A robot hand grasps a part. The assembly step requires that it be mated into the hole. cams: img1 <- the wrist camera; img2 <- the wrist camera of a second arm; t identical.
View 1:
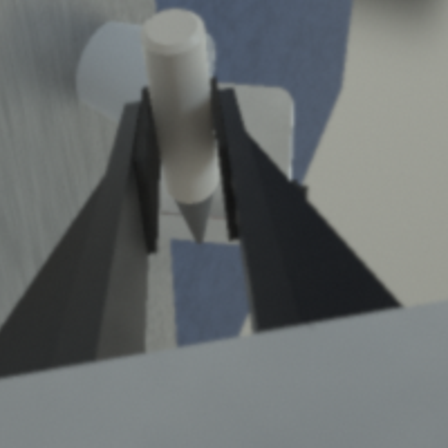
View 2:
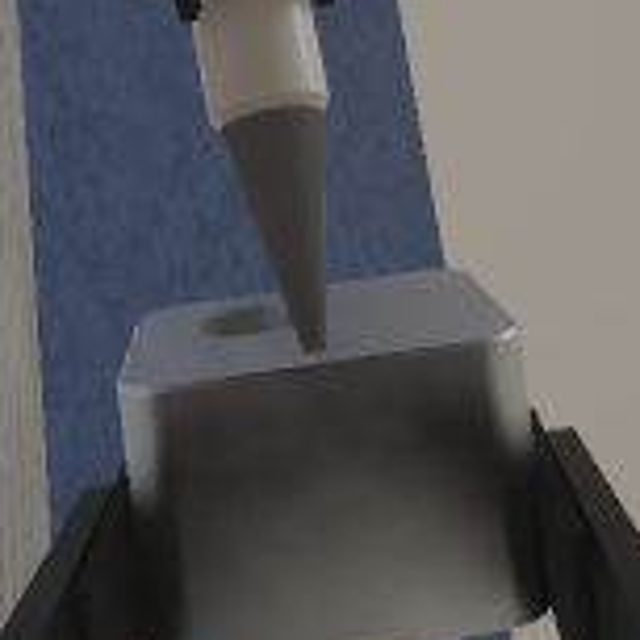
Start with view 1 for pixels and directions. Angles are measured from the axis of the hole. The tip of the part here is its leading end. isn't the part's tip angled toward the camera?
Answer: yes

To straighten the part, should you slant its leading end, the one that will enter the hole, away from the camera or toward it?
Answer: away

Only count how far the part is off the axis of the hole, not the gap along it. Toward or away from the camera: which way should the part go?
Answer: Away from the camera
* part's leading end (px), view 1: [199, 239]
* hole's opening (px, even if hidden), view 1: [191, 127]
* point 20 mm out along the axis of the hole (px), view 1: [183, 93]
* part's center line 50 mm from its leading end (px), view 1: [176, 59]
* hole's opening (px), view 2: [252, 319]
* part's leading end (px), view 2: [315, 352]
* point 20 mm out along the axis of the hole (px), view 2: [227, 111]
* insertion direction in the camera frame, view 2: [0.12, 0.99, 0.05]
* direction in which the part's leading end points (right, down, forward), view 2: [0.21, 0.94, -0.29]
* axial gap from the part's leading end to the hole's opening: 2.3 mm
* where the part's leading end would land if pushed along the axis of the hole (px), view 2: [319, 381]
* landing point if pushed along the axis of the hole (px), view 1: [200, 242]

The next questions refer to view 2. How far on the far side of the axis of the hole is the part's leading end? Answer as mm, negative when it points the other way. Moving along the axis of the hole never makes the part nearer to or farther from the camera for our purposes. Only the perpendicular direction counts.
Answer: -22.8

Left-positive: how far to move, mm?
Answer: 4.9 mm

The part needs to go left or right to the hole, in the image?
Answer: Left
